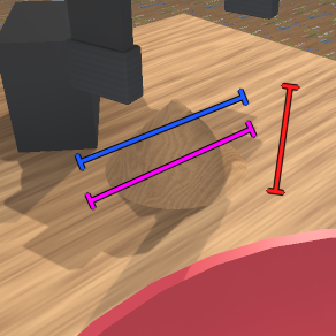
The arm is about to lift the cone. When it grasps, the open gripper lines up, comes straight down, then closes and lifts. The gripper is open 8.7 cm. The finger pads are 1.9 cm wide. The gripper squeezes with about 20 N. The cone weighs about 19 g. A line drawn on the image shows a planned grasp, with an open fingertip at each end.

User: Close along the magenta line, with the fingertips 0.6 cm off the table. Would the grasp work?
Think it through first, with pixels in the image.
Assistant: Open fingertips: (90, 201) and (251, 129)
Way in: clear.
The fingers overlap it by 2.5 cm from their tips.
They meet a corner or a slope.
That's too steep for friction to hold.
Answer: No
